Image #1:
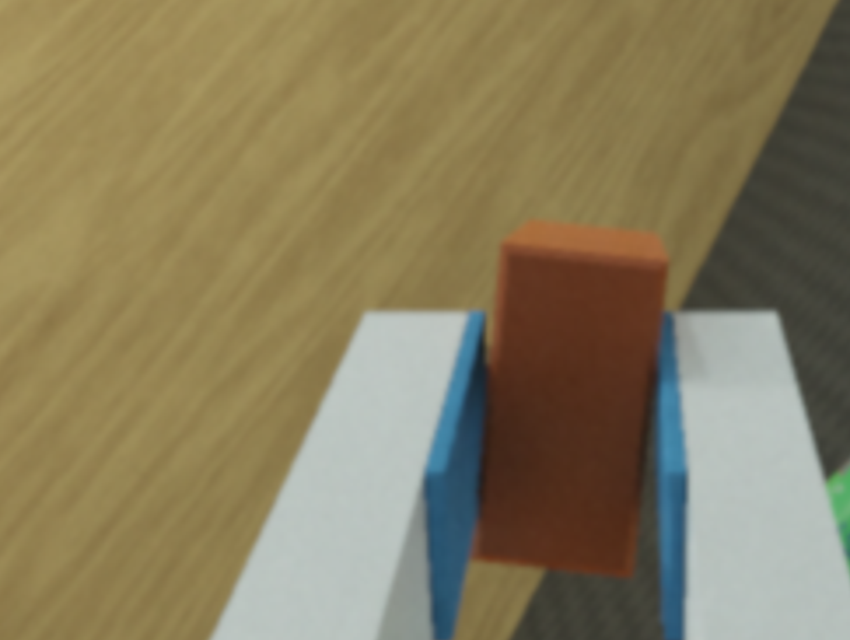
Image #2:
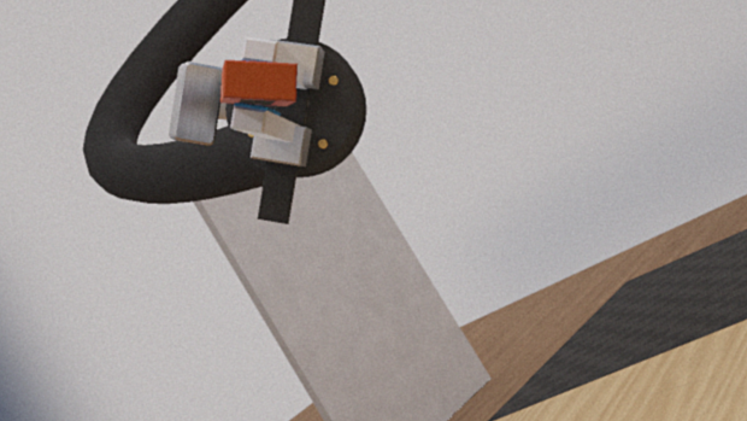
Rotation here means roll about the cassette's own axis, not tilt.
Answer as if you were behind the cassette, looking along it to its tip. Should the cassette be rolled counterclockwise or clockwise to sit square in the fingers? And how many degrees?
6° counterclockwise
